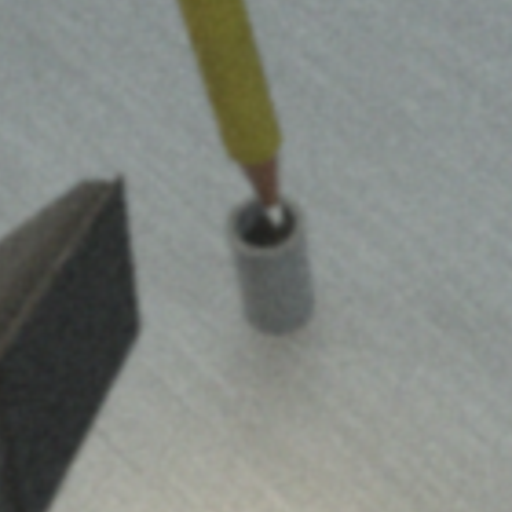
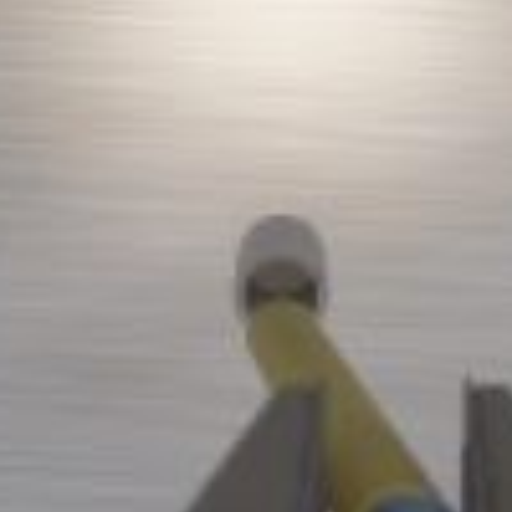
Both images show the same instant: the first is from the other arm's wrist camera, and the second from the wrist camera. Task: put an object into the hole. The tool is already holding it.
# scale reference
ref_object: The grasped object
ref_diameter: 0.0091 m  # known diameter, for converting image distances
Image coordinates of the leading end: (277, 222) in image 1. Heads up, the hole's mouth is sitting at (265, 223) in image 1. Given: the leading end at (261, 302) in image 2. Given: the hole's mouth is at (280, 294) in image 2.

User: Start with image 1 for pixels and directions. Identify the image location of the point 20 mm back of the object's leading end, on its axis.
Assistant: (251, 137)

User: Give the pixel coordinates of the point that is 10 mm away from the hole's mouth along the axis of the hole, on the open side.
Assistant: (259, 187)

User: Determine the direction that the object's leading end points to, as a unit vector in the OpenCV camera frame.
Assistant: [0.08, 0.69, 0.72]

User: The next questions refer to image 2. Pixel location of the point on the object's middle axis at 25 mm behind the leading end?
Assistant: (290, 349)

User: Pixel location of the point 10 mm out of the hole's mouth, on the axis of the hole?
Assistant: (280, 312)

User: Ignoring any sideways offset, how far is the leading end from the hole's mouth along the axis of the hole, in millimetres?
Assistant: 2 mm

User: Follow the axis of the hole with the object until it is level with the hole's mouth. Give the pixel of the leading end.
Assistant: (261, 298)

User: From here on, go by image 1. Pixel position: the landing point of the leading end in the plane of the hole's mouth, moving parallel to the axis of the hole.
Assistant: (278, 230)

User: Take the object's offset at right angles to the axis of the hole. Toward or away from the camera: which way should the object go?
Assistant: Away from the camera

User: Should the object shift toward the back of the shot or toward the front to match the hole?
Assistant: Toward the back

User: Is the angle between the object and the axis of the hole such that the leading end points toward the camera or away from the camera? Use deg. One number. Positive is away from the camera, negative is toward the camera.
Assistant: -7

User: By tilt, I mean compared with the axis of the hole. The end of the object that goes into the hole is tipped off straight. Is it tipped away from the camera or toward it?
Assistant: toward

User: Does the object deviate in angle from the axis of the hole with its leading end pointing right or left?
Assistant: right

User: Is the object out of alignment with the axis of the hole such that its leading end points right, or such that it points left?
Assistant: right

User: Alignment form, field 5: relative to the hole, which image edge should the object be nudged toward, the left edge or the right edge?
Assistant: Left edge

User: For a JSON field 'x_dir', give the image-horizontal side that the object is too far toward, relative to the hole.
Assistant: right

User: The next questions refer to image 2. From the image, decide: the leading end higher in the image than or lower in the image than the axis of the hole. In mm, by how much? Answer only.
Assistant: 0 mm
